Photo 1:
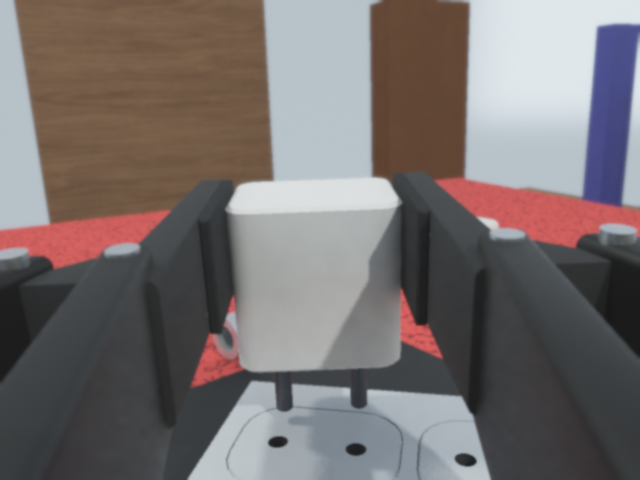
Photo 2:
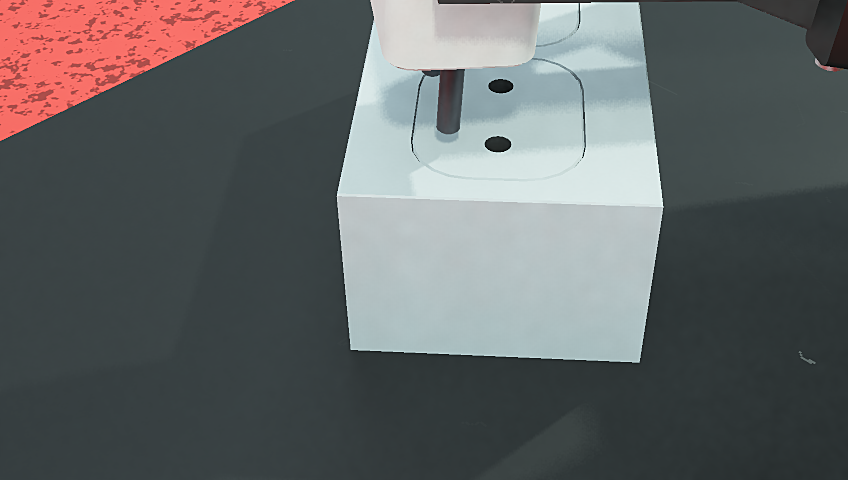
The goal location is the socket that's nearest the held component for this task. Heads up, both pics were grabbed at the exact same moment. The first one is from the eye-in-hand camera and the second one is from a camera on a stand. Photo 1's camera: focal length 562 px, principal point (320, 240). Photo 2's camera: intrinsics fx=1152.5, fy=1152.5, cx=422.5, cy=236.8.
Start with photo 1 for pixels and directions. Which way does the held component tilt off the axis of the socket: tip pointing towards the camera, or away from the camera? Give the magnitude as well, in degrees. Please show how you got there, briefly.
If it were straight, the held component would be seen about 59° from end-on
It's seen about 55° from end-on
Its top leans 59 - 55 = 4° towards the camera, so its tip points away from the camera
Answer: 4 deg away

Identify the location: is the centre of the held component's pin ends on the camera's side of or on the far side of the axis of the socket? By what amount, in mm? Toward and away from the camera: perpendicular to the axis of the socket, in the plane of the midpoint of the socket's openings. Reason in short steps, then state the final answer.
Photo 1: tip at (321, 406), socket at (316, 445)
Photo 2: tip at (439, 99), socket at (499, 114)
Let g be the gap along the axis, d the offset away from photo 1's camera, and s the offset to the right in photo 1
s ≈ 1.8 mm
In photo 1 it looks 9.3 mm out along the axis: 0.82 g + 0.57 d = 9.3
In photo 2 it looks -11.3 mm across the axis (right is positive): -0.98 d - 0.22 s = -11.3
Solving: g = 3.6 mm, d = 11.1 mm
Answer: 11.1 mm to the far side

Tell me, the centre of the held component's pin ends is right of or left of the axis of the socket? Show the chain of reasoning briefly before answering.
Tip at (321, 406), socket at (316, 445)
Gap along the axis ≈ 3.6 mm
Pushed straight in, it lands at (322, 418)
Its miss has a component of 7.1 px right
Scale that way ≈ 4.03 px/mm
Offset = 7.1 / 4.03 = 1.8 mm
Answer: Right

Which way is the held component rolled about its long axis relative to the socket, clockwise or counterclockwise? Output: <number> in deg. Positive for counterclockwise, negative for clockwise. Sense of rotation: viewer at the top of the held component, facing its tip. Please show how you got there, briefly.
Across its tip, its midline runs from (276, 408) to (367, 404)
Matched to the socket, that would run from (278, 402) to (367, 410)
So it's rolled about 13° counterclockwise
Answer: 13
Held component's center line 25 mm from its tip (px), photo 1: (318, 318)
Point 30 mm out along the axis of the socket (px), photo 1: (311, 328)
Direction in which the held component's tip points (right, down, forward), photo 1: [0.04, 0.95, 0.32]
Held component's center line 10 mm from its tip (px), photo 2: (442, 54)
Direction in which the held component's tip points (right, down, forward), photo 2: [-0.05, 0.75, 0.66]
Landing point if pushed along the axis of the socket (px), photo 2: (439, 115)
